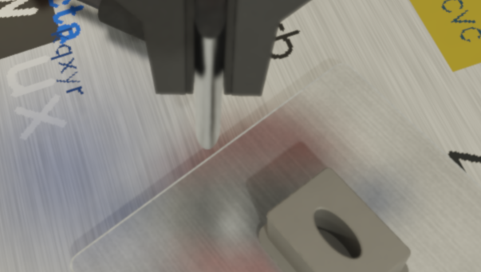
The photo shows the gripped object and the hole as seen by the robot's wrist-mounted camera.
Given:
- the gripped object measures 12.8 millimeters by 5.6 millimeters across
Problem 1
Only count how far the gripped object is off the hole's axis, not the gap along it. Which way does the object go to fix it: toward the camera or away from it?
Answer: Toward the camera, 23 mm.
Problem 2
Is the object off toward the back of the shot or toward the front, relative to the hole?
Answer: Toward the back
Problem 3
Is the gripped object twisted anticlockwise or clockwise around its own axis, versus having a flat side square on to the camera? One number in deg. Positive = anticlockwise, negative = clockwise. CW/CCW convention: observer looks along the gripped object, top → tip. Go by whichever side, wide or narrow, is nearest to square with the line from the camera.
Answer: 0
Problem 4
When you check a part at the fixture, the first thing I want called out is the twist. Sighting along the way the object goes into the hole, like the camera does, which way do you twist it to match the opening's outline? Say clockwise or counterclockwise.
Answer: counterclockwise
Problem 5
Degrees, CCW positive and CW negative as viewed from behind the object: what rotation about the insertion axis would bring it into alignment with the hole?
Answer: 38°
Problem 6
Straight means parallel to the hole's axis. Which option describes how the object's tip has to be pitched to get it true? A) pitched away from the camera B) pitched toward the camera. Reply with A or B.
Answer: A
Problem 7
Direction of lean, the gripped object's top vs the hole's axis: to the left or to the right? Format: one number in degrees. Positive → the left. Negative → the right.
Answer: -6
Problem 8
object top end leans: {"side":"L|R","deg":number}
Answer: {"side":"R","deg":6}
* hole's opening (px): (337, 232)
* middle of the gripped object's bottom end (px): (207, 124)
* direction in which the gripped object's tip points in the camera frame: [0.01, 0.51, 0.86]
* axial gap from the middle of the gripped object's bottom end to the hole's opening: 6 mm
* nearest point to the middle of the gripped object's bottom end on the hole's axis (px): (339, 222)
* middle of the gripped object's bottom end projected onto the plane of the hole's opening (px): (210, 136)
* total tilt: 7°
